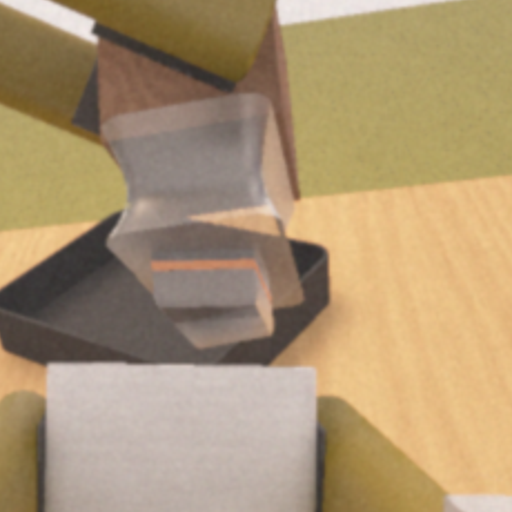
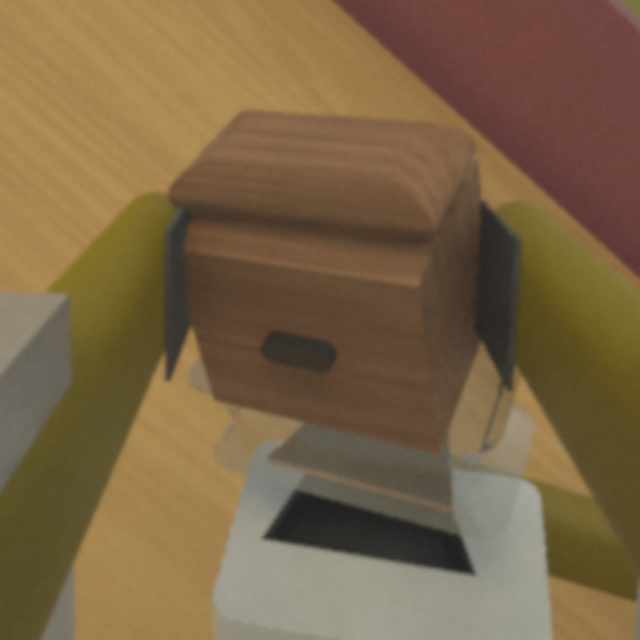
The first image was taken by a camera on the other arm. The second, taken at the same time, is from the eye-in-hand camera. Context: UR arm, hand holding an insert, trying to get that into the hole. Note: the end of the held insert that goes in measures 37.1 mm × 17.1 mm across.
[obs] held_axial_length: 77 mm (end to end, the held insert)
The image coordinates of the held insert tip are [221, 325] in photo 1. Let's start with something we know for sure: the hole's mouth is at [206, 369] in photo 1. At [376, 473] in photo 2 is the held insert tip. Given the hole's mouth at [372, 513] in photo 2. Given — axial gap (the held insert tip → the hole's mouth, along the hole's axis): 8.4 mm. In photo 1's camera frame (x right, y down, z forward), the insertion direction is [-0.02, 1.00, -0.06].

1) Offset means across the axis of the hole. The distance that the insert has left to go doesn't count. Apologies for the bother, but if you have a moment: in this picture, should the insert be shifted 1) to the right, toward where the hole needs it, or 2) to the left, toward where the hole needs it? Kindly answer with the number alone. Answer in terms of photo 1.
2
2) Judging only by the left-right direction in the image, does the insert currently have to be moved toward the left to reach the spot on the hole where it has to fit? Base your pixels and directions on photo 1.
Yes
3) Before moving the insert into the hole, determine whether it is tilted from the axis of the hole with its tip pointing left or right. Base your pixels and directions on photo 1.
Right
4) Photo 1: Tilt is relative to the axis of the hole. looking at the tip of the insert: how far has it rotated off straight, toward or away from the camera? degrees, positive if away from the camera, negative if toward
-10°
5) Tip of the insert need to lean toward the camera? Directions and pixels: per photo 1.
No
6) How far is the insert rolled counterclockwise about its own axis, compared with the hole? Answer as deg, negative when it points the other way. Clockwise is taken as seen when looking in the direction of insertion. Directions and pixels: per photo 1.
-15
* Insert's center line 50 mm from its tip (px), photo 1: [204, 90]
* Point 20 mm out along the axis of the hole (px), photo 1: [207, 265]
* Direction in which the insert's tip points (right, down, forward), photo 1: [0.05, 0.97, -0.24]
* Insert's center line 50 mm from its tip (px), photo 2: [340, 276]
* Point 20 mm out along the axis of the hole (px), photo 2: [378, 441]
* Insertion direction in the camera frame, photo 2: [-0.02, 0.88, 0.47]
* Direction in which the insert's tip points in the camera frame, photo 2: [0.17, 0.85, 0.49]
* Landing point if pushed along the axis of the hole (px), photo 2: [374, 502]
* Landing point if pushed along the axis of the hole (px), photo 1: [221, 369]
